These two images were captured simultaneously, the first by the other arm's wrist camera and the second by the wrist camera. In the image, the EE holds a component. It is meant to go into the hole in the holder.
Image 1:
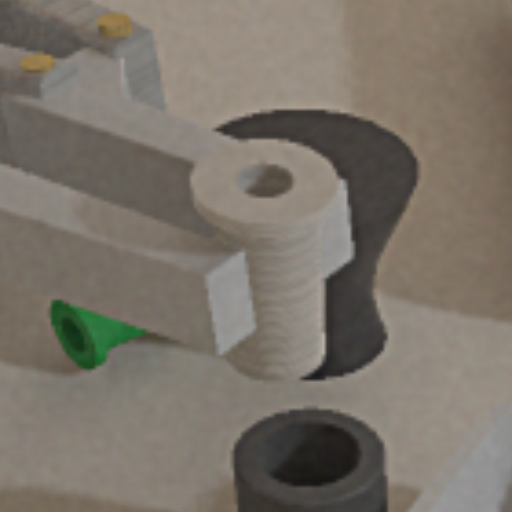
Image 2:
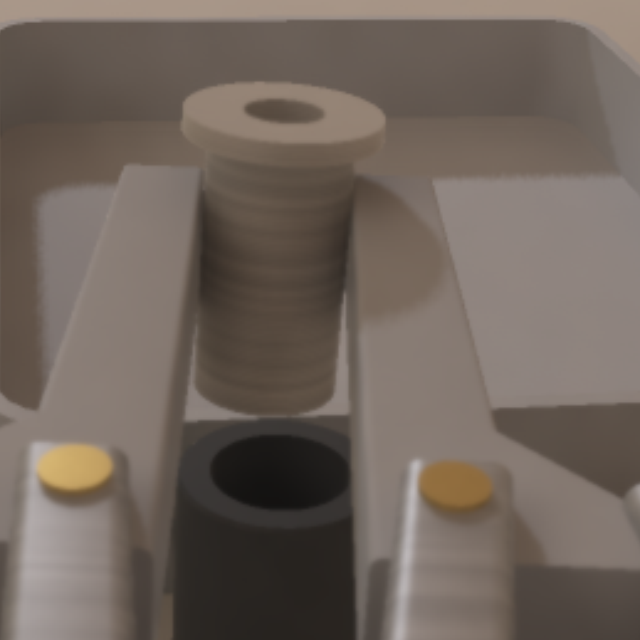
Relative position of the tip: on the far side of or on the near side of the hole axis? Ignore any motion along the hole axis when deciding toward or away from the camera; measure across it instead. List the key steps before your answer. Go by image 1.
Image 1: tip at (274, 350), hole at (309, 453)
Image 2: tip at (264, 383), hole at (280, 471)
Let g be the gap along the axis, d the offset away from image 1's camera, and s the offset to the right in image 1
s ≈ -3.5 mm
In image 1 it looks 13.6 mm out along the axis: 0.77 g + 0.63 d + 0.01 s = 13.6
In image 2 it looks 7.8 mm out along the axis: 0.85 g - 0.35 d + 0.4 s = 7.8
Solving: g = 13.1 mm, d = 5.6 mm
=> far side

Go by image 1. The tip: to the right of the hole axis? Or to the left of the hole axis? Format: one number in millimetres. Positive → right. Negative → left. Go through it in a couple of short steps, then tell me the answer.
Tip at (274, 350), hole at (309, 453)
Gap along the axis ≈ 13.0 mm
Pushed straight in, it lands at (281, 428)
Its miss has a component of 26.3 px left
Scale that way ≈ 7.56 px/mm
Offset = 26.3 / 7.56 = 3.5 mm
=> -3.5

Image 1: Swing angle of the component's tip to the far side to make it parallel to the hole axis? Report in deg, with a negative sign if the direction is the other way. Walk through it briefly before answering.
Tip at (274, 350)
20 mm back along its center line: (267, 221)
If it were straight, that would be at (264, 216)
The difference has a component of 4.6 px to the near side
At about 4.54 px/mm, that's 4.6 / 4.54 = 1.0 mm
Its tail end leans asin(1.0 / 20) = 3° that way, so its tip points to the far side
=> -3
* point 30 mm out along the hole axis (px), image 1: (296, 262)
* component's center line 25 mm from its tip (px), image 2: (283, 121)
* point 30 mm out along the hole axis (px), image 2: (294, 185)
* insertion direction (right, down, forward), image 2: [-0.04, 0.93, 0.38]
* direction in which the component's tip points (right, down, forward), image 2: [-0.07, 0.94, 0.33]
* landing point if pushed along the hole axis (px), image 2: (258, 505)

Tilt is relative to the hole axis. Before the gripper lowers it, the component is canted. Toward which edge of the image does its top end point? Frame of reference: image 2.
Right
